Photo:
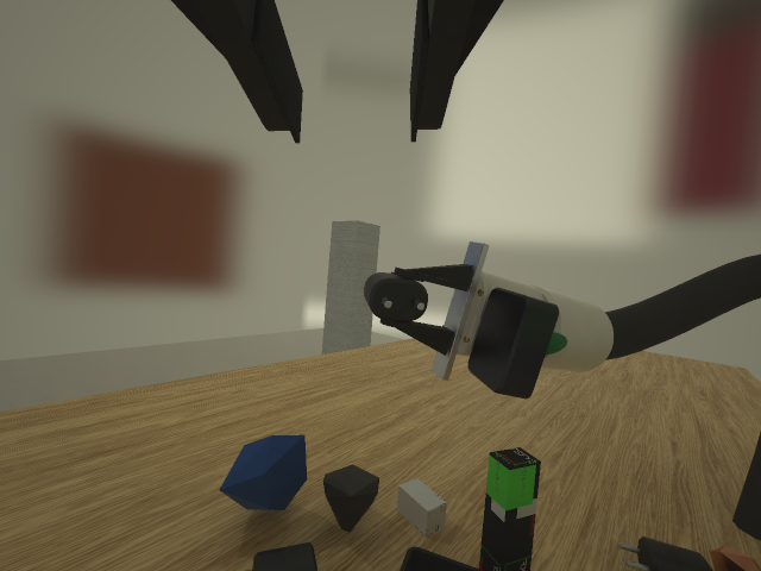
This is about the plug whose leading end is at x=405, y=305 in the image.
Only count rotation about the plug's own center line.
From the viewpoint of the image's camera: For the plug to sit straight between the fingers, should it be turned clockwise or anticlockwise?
clockwise
